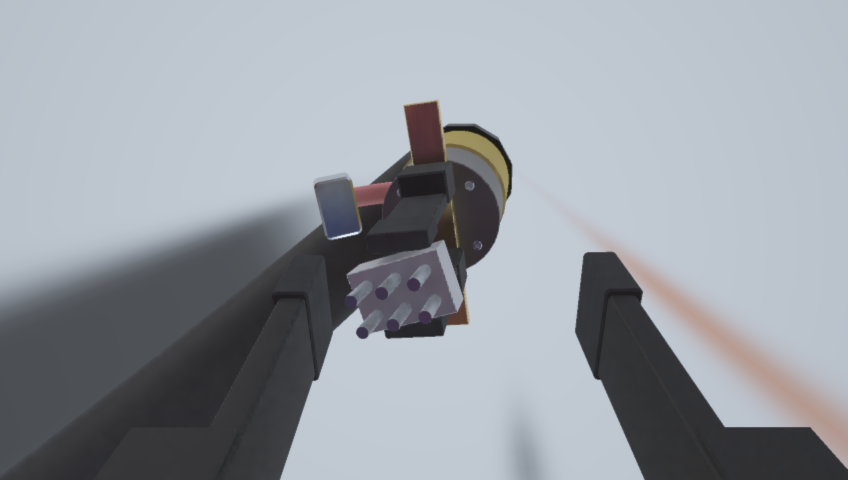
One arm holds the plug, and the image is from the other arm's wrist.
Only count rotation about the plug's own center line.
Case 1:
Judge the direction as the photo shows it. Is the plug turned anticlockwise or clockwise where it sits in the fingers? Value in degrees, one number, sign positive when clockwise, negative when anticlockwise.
-12

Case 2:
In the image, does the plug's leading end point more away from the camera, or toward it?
toward
